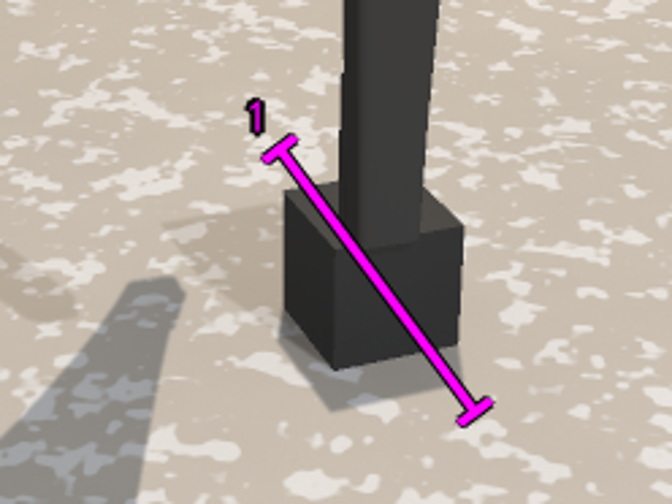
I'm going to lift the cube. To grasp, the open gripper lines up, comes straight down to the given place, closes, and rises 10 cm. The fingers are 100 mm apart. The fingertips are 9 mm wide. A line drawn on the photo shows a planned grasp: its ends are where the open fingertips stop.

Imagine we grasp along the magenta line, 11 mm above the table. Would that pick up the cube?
Yes.
